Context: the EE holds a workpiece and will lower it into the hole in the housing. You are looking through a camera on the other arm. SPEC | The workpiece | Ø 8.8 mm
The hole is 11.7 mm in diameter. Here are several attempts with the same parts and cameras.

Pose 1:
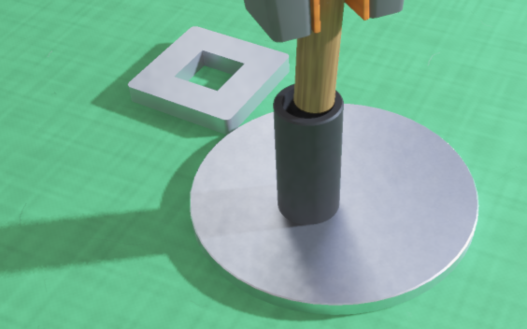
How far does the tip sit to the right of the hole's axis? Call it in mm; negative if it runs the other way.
1.3

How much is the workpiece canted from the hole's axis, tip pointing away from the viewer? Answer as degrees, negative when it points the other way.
3

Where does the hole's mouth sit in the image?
(308, 101)

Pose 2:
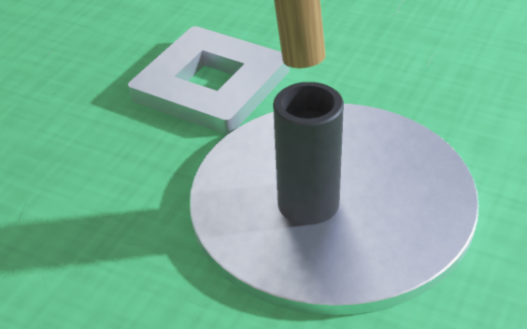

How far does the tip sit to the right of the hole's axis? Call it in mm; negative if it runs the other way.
-0.9

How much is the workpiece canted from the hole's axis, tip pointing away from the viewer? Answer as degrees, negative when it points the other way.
-7

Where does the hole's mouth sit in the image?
(308, 101)

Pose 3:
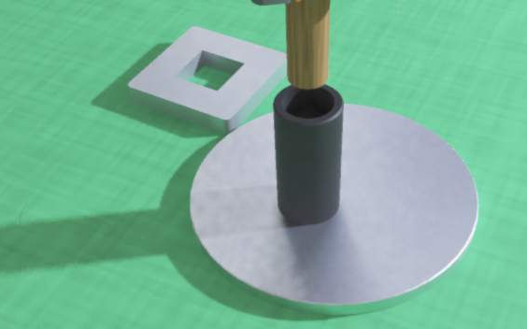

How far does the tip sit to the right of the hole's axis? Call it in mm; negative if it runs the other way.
-0.1

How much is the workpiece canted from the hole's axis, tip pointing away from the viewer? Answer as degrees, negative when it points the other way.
0

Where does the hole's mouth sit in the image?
(308, 101)

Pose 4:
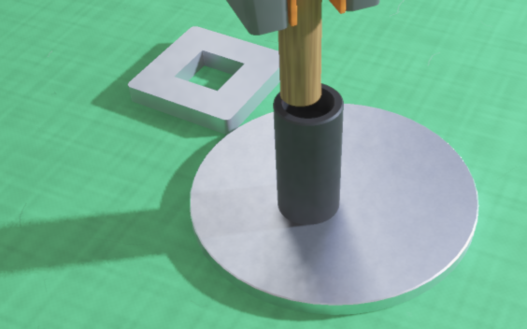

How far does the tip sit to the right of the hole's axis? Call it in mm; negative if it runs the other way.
-1.7

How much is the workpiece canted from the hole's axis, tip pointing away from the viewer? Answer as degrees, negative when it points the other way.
0

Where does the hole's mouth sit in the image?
(308, 101)

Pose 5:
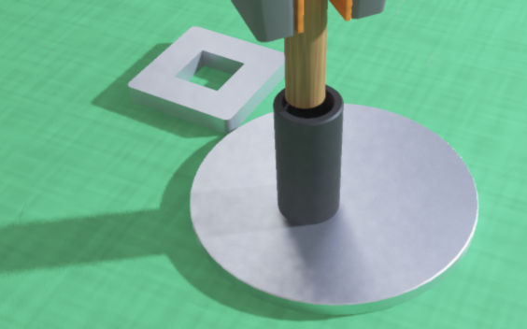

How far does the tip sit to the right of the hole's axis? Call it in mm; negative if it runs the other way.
-0.7

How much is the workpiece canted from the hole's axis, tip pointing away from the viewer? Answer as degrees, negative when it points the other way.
1

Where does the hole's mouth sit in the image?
(308, 101)

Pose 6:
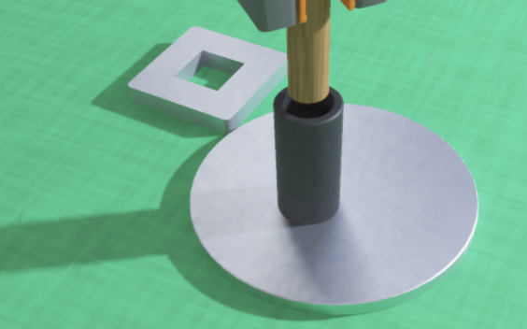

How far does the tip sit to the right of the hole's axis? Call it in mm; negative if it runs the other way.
0.0

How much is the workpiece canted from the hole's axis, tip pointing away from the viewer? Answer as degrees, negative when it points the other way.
0

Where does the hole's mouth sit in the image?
(308, 101)

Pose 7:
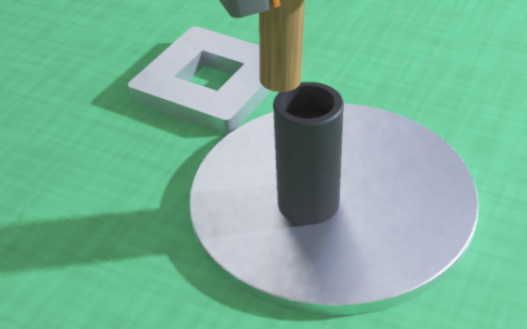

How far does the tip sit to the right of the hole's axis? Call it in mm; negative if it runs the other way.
-5.9

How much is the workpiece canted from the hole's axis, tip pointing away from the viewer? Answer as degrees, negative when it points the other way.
1

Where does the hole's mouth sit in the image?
(308, 101)

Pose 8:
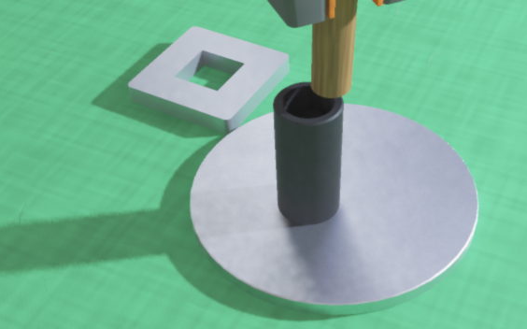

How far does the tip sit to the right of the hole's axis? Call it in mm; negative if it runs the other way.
4.9

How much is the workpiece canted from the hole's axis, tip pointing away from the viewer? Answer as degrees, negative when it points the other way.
2

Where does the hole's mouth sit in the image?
(308, 101)
